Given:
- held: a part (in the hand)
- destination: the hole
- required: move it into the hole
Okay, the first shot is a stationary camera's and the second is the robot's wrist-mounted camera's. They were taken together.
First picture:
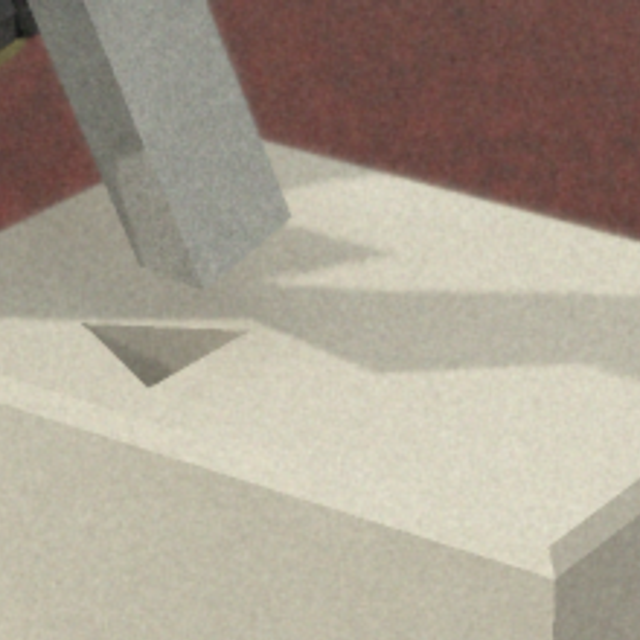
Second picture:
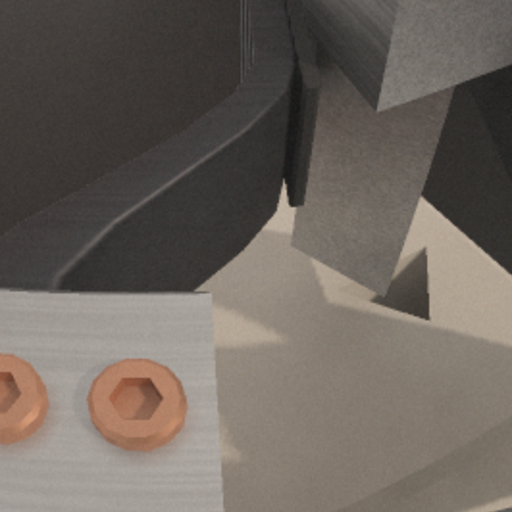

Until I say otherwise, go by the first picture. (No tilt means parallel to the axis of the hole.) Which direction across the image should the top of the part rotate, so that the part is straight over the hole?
Right
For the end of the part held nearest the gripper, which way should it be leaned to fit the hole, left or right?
right
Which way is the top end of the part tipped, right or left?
It's tipped left.
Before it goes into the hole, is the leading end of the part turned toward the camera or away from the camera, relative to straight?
toward
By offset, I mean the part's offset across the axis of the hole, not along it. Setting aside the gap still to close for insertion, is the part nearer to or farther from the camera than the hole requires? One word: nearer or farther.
farther
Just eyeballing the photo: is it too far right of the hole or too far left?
It's too far right.
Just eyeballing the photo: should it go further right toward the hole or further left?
It should go further left.
